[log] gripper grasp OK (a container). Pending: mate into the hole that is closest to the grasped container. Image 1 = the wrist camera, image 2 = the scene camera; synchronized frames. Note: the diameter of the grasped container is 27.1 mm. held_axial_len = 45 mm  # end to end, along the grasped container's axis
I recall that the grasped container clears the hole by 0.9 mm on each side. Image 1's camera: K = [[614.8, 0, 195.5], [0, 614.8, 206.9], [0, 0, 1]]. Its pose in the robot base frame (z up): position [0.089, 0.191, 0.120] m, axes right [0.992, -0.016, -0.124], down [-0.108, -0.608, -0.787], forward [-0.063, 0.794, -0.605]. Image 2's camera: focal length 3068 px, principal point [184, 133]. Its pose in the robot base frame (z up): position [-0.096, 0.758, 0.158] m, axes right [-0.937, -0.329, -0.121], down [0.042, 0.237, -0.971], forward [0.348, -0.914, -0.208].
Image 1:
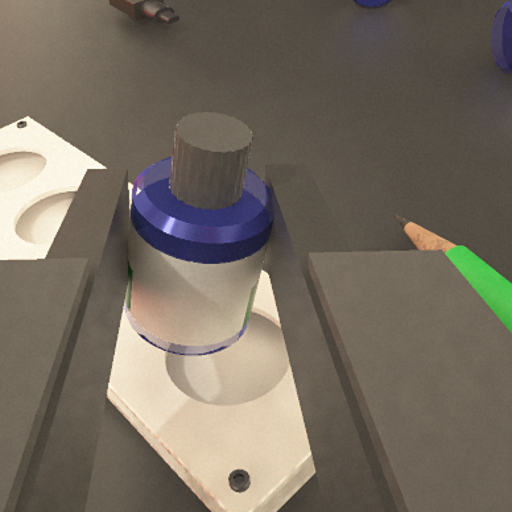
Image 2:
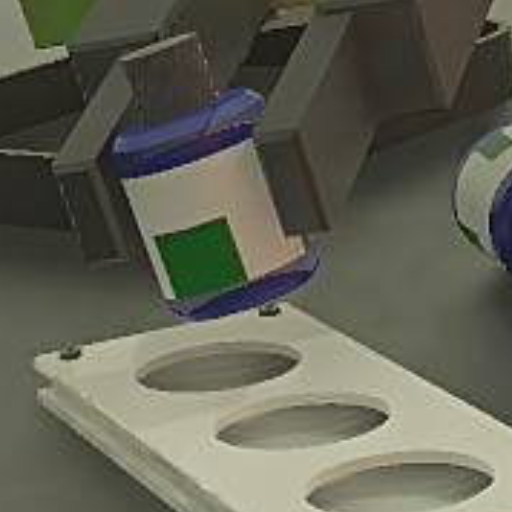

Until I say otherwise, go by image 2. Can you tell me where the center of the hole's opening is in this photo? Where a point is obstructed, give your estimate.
[218, 366]
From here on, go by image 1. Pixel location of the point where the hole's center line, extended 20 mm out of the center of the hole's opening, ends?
[218, 288]
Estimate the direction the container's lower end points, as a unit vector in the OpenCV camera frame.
[-0.12, 0.79, 0.60]
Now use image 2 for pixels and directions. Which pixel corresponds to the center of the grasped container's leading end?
[249, 295]
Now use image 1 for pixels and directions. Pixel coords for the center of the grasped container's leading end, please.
[186, 312]
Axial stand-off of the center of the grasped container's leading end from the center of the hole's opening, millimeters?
12.8 mm
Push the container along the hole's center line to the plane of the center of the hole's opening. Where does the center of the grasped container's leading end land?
[193, 350]
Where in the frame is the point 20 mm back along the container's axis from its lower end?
[197, 242]
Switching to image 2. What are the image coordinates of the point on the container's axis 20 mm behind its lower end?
[209, 186]
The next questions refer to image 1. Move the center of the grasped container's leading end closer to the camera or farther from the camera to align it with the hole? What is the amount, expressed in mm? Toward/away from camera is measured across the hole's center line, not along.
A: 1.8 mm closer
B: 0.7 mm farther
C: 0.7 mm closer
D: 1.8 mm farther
A
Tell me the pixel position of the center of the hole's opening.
[227, 350]
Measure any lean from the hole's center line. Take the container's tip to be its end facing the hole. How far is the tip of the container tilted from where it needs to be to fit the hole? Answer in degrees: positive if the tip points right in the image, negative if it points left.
-13.7°
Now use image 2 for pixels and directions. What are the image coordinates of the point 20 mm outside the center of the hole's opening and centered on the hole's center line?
[204, 254]
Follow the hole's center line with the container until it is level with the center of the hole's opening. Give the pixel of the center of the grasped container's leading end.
[258, 367]
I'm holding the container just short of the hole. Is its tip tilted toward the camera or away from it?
Toward the camera.
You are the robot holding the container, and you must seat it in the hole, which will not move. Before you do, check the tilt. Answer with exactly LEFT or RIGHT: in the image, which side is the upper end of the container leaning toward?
LEFT
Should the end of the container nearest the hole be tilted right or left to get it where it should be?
left
